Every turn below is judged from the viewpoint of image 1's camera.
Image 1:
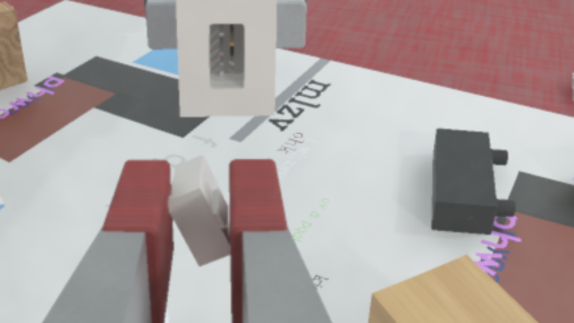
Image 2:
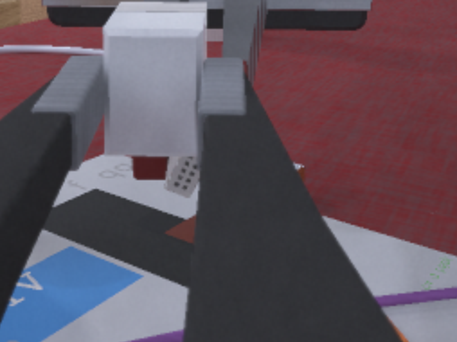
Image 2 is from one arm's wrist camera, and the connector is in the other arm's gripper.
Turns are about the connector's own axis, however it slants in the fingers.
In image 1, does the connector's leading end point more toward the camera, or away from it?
away

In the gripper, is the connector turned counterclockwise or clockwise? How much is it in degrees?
counterclockwise, 24 deg

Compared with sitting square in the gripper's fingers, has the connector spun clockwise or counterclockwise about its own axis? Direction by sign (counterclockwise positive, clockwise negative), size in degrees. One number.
24
